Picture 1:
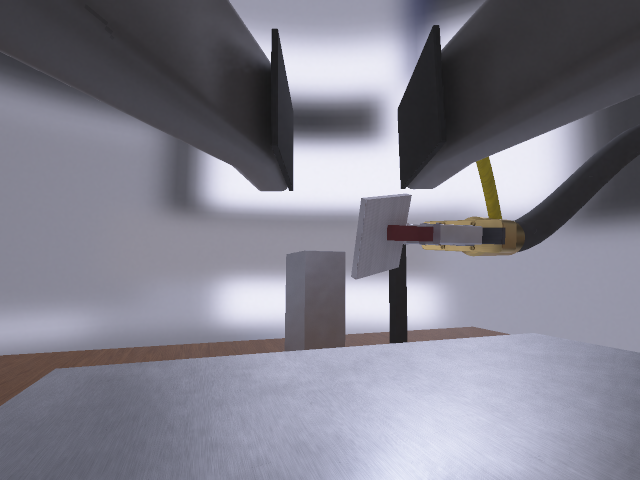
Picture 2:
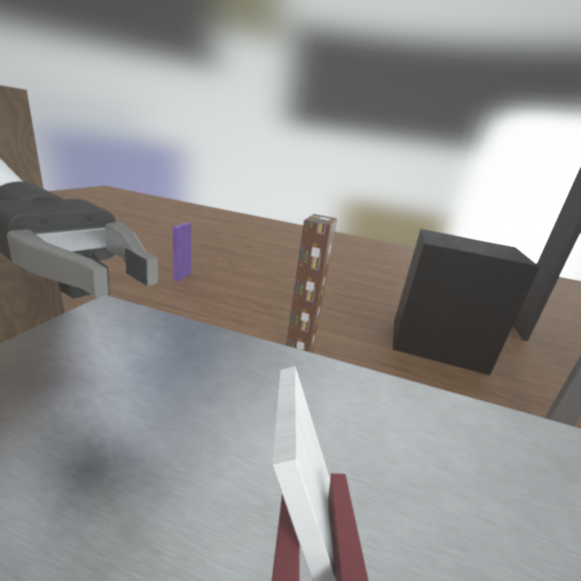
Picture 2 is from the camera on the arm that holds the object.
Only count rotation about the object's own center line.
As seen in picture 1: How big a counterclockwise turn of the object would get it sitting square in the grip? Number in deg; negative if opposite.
19
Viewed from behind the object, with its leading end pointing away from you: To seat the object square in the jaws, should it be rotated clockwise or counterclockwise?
Clockwise
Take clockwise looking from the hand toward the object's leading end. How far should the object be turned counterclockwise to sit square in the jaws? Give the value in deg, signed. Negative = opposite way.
-19
